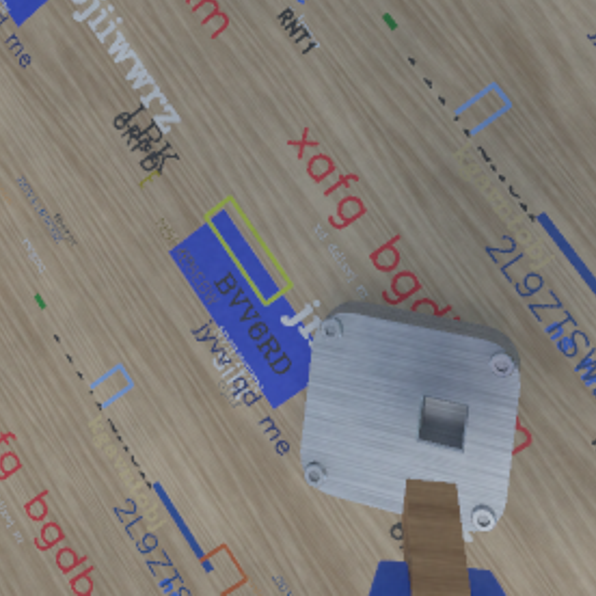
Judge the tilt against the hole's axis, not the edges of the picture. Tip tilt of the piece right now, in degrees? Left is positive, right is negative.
+15°
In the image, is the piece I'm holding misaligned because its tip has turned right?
No
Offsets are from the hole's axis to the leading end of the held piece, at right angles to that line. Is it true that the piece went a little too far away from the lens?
Yes
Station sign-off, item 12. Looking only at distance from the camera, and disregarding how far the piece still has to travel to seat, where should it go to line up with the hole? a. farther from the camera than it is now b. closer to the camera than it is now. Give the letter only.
b
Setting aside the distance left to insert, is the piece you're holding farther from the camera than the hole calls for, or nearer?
Farther
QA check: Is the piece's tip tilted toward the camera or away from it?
The tip is tilted 16° toward the camera.
